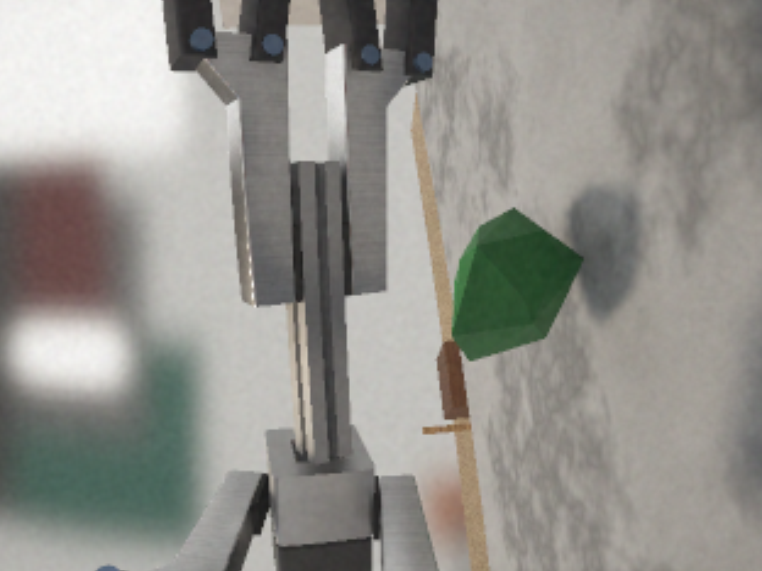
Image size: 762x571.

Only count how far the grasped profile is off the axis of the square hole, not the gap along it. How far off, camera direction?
3.6 mm too close to the camera.
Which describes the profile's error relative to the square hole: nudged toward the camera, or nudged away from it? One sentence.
It's nudged toward the camera.
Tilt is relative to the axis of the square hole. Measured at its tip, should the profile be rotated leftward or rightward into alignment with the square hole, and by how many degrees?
Leftward, 2.6°
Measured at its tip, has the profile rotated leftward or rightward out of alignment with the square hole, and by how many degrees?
Rightward, 2.6°
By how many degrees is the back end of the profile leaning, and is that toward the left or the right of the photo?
2.6°, toward the left.
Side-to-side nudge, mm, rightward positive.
-1.8 mm
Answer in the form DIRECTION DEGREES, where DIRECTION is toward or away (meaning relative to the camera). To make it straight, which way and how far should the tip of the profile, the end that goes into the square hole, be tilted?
away 4.7
